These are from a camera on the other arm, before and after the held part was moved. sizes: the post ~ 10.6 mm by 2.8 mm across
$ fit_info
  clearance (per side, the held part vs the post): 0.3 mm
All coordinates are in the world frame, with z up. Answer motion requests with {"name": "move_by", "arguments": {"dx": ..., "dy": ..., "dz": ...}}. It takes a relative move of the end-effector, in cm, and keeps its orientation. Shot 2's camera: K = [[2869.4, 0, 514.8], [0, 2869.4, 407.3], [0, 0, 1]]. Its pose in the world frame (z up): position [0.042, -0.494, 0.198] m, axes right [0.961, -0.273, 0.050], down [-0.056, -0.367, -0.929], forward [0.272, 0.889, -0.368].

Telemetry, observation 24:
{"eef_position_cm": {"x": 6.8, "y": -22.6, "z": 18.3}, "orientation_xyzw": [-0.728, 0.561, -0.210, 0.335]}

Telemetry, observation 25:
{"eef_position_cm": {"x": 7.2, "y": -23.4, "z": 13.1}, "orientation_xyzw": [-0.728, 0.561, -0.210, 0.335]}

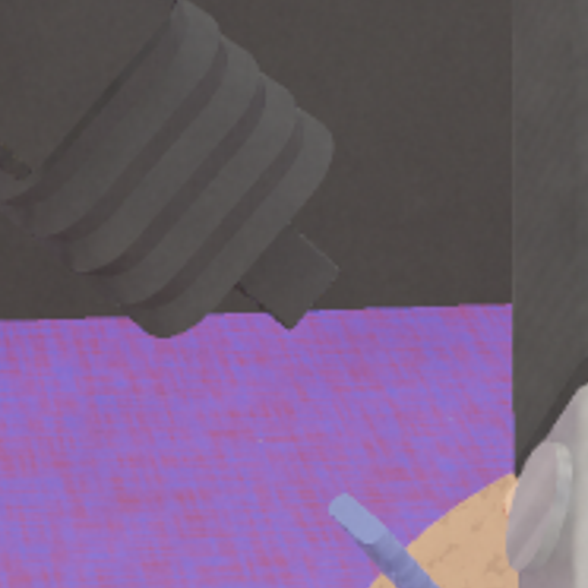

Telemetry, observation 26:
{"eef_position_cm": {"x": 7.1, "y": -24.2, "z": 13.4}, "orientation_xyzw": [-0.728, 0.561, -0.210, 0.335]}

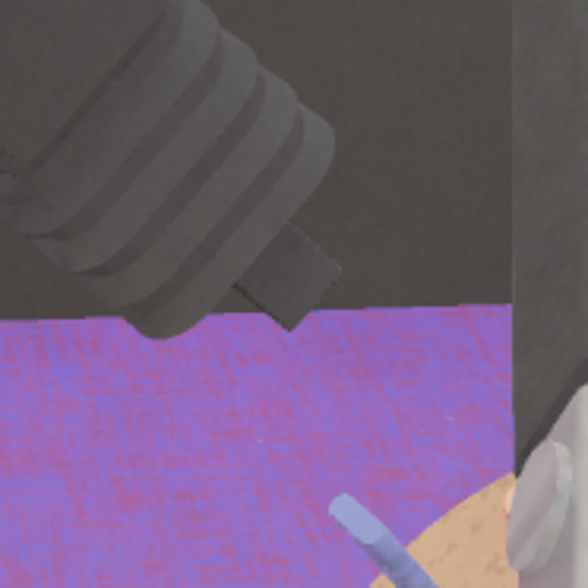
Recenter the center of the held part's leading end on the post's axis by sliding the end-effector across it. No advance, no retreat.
{"name": "move_by", "arguments": {"dx": -0.8, "dy": -0.4, "dz": -0.7}}
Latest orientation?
[-0.728, 0.561, -0.210, 0.335]
